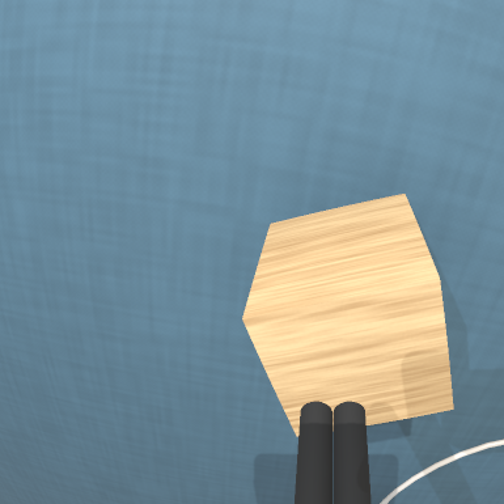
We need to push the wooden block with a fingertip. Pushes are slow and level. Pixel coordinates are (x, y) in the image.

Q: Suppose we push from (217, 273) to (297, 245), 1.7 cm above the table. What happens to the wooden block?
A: It slides, and turns clockwise by about 25° (seen from above).
